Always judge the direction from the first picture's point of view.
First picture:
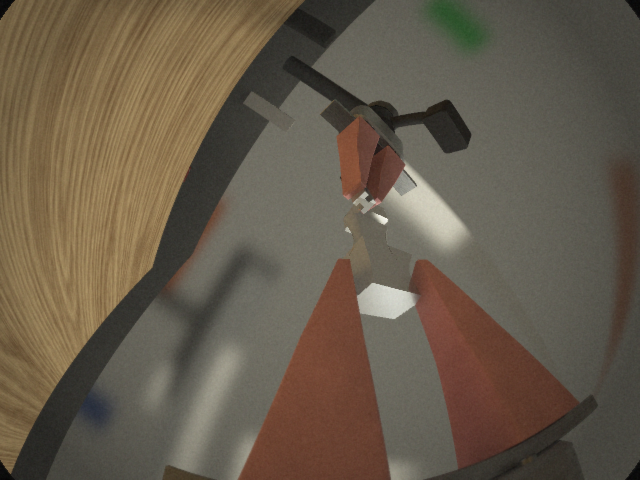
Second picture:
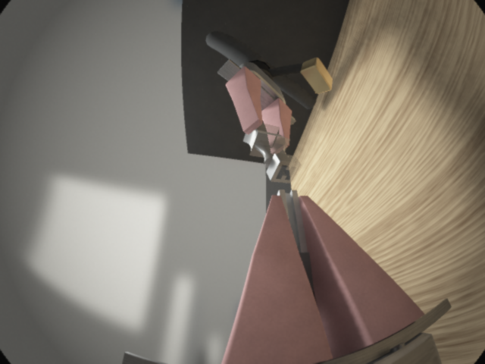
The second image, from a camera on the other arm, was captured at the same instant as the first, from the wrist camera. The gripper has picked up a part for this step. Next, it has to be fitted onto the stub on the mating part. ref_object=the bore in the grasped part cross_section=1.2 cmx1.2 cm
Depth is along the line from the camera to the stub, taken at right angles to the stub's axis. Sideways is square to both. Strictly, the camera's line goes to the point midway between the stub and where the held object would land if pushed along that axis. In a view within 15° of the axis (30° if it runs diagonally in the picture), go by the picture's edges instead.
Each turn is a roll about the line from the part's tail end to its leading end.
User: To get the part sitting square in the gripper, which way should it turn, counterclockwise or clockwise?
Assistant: counterclockwise

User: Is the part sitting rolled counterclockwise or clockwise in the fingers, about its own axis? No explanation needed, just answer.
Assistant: clockwise
